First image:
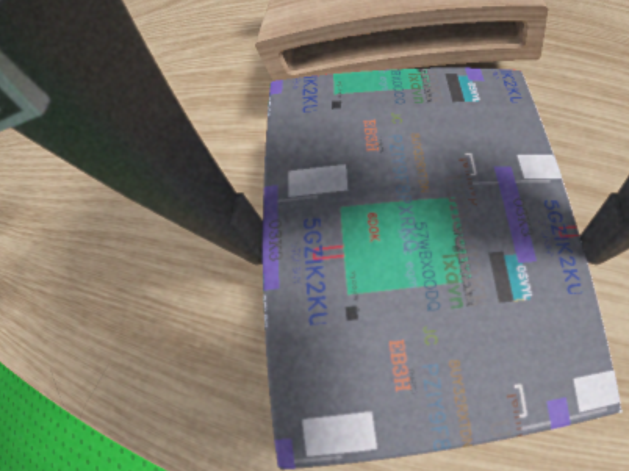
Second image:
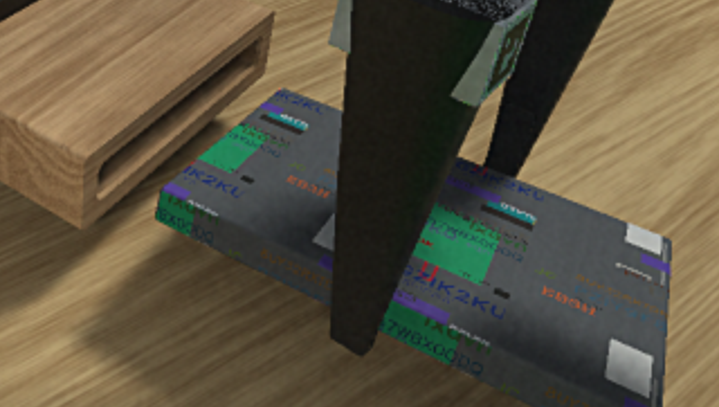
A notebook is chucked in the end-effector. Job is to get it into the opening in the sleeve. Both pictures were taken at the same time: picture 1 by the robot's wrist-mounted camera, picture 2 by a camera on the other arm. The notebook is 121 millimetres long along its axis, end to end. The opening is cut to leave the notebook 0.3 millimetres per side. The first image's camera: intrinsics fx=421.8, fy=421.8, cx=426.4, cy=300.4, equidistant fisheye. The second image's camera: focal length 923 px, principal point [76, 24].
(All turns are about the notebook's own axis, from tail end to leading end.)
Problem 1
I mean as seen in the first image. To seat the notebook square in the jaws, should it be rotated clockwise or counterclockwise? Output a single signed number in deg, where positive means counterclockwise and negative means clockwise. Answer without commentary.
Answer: 6

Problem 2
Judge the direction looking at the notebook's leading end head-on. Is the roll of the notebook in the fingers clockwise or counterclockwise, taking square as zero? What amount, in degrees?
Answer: Counterclockwise, 6°

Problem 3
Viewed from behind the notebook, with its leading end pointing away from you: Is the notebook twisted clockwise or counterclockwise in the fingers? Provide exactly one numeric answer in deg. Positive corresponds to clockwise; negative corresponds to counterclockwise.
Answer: 6

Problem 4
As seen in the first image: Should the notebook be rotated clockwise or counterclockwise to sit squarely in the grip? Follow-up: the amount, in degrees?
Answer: Counterclockwise, 6°
